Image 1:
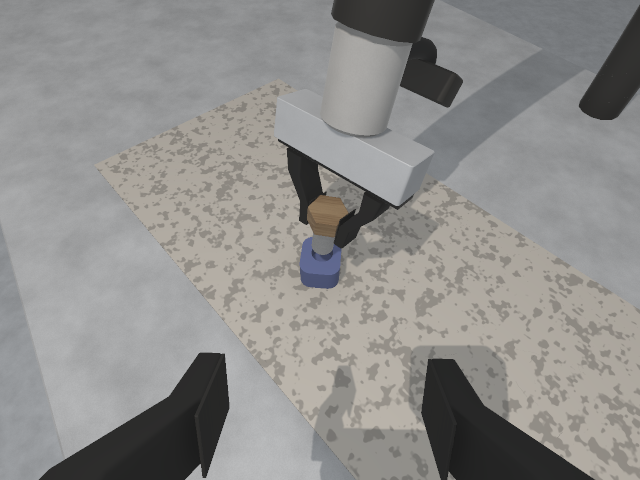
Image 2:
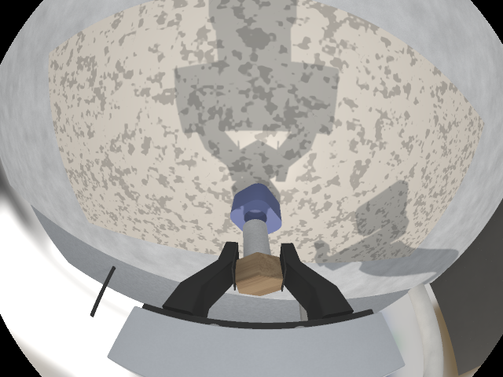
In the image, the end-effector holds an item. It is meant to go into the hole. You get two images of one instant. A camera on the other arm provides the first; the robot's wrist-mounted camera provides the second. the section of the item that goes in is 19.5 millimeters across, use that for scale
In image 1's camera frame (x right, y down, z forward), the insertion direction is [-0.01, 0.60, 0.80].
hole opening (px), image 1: (322, 252)
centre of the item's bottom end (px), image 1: (322, 245)
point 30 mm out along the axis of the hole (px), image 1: (322, 232)
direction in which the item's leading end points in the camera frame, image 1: [-0.08, 0.55, 0.83]
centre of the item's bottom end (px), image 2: (254, 227)
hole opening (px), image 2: (255, 218)
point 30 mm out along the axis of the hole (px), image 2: (254, 246)
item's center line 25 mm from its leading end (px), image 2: (256, 252)
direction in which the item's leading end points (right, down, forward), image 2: [-0.07, -0.56, 0.83]
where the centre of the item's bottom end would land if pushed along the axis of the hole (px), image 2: (255, 218)
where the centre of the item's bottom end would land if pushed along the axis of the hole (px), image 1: (322, 252)
